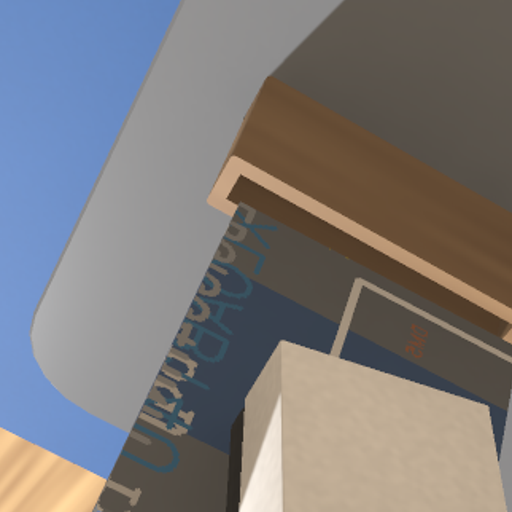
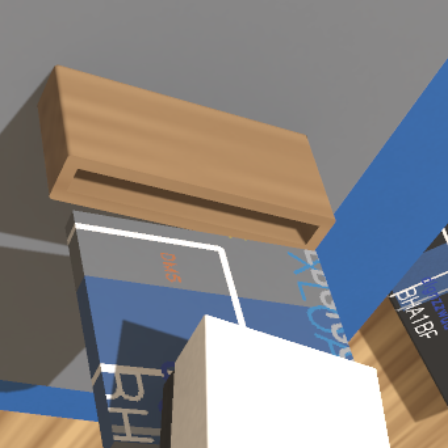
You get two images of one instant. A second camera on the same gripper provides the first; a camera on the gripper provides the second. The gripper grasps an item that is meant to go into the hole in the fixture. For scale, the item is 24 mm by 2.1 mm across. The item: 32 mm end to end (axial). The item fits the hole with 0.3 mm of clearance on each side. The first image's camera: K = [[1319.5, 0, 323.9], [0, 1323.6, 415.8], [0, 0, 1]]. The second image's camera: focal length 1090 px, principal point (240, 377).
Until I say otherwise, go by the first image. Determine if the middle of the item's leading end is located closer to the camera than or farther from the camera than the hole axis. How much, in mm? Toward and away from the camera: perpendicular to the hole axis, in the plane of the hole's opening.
1 mm closer

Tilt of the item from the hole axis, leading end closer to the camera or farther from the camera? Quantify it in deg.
0°

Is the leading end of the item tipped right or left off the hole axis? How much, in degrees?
1° right

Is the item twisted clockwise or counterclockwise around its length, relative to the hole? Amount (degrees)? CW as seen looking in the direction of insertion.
2° counterclockwise
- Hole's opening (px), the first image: (372, 263)
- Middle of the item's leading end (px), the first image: (376, 283)
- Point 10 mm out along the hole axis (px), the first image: (349, 344)
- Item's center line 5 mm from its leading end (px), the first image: (363, 323)
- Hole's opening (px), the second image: (199, 209)
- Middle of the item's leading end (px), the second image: (196, 238)
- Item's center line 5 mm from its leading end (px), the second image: (207, 279)
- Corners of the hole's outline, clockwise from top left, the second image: (77, 168), (319, 226), (305, 245), (66, 191)
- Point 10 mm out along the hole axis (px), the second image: (219, 290)
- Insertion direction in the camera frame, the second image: [-0.19, -0.79, 0.58]
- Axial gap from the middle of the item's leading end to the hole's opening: 3 mm
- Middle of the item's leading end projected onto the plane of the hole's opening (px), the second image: (190, 214)
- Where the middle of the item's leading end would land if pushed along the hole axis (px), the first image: (382, 259)
